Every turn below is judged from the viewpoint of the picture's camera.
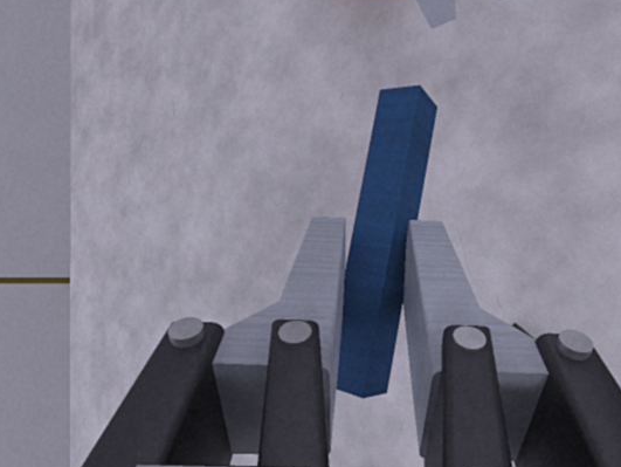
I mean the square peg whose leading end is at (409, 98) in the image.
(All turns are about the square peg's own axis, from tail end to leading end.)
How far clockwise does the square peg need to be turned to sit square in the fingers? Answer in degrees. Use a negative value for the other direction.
32
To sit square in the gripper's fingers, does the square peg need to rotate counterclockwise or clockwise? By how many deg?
32 degrees clockwise
